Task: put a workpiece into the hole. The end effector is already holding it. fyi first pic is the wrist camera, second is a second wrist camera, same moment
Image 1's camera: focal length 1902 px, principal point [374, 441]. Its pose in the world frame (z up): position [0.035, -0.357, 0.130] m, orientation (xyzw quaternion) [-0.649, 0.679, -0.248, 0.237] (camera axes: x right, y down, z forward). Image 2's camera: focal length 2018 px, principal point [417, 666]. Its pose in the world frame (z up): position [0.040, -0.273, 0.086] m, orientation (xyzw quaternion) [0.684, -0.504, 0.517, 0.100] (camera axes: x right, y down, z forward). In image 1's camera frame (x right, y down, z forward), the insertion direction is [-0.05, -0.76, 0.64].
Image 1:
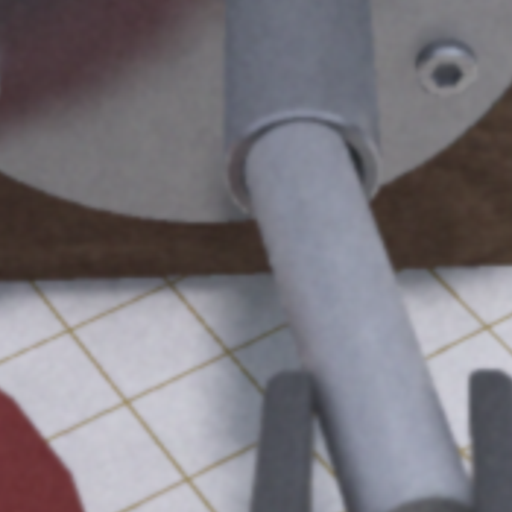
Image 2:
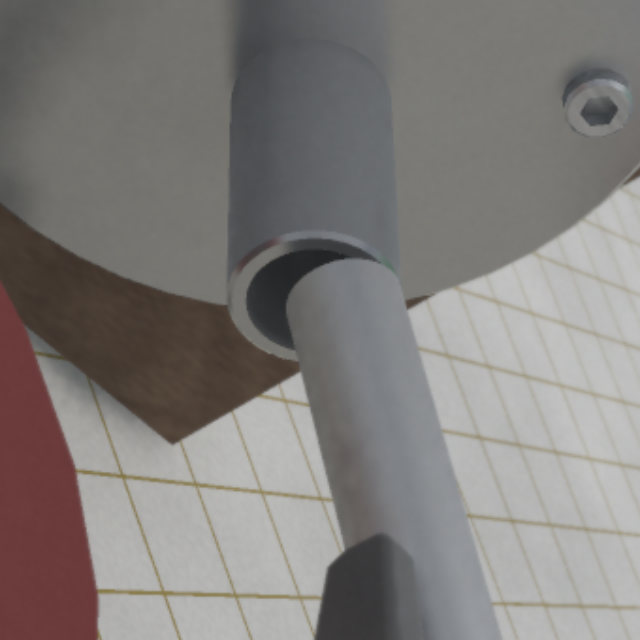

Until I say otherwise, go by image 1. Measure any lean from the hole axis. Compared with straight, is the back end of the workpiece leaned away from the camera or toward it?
Toward the camera
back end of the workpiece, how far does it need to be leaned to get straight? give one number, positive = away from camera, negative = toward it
+5°
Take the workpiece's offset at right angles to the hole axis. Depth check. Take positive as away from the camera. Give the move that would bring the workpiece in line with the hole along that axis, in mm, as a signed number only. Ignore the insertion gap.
+3.0
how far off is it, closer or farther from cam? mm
closer, 3.0 mm
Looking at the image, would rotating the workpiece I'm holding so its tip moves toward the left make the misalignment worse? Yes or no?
Yes
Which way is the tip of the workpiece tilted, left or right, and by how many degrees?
Left, 10 degrees
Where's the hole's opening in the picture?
[303, 175]
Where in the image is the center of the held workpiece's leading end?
[295, 162]
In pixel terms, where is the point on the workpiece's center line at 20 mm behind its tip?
[348, 320]
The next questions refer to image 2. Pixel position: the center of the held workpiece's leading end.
[342, 296]
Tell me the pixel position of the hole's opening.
[314, 302]
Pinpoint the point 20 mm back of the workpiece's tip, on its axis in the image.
[399, 509]
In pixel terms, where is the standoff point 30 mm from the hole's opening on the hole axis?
[320, 610]
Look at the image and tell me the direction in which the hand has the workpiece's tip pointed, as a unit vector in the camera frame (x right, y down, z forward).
[-0.22, -0.83, 0.51]
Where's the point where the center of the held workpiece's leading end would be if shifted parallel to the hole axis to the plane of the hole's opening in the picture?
[342, 279]
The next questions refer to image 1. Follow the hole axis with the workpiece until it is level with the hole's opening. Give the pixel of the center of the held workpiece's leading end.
[295, 147]
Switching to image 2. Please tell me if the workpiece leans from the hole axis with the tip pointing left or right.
left
